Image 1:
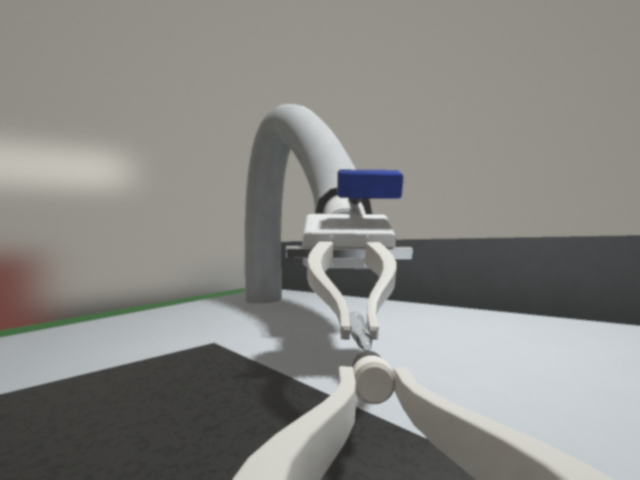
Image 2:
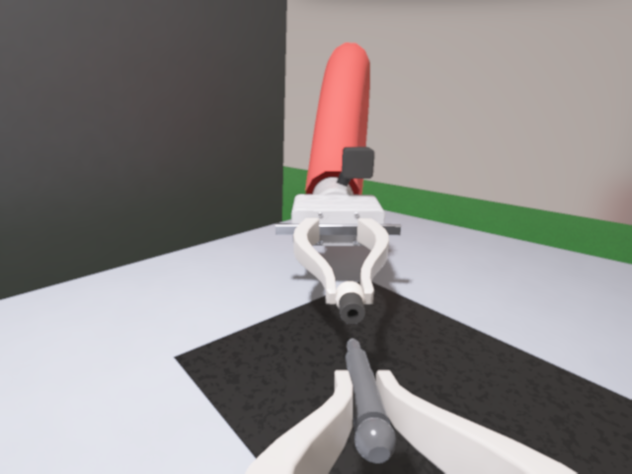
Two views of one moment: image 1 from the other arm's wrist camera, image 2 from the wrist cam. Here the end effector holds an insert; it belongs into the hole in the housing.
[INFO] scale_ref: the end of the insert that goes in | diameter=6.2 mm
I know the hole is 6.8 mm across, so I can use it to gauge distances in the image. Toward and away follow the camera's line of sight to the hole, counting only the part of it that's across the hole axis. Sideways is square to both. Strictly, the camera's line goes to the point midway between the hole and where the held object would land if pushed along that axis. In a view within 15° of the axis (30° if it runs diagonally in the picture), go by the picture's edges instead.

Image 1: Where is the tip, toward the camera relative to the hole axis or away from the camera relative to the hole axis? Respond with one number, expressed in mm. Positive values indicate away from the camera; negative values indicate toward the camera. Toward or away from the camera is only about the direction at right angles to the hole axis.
-0.2
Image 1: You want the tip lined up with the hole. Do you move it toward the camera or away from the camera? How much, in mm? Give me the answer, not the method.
away, 0.2 mm
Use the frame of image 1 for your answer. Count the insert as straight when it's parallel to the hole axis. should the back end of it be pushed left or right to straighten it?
right
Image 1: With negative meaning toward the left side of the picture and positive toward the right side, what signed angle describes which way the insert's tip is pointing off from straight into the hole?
+2°
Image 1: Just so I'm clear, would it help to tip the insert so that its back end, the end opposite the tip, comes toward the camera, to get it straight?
No
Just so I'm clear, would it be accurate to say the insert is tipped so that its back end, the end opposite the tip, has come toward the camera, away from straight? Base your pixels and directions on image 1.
Yes
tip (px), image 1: (367, 347)
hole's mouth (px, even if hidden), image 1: (368, 365)
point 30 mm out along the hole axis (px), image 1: (361, 348)
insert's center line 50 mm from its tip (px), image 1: (355, 324)
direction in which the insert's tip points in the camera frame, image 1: [0.03, 0.02, -1.00]
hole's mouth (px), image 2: (352, 314)
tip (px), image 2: (352, 341)
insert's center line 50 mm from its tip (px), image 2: (371, 423)
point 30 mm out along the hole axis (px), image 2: (358, 348)
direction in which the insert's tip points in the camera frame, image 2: [-0.05, -0.33, 0.94]
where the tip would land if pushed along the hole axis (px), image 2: (347, 311)
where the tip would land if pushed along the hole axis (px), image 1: (374, 362)
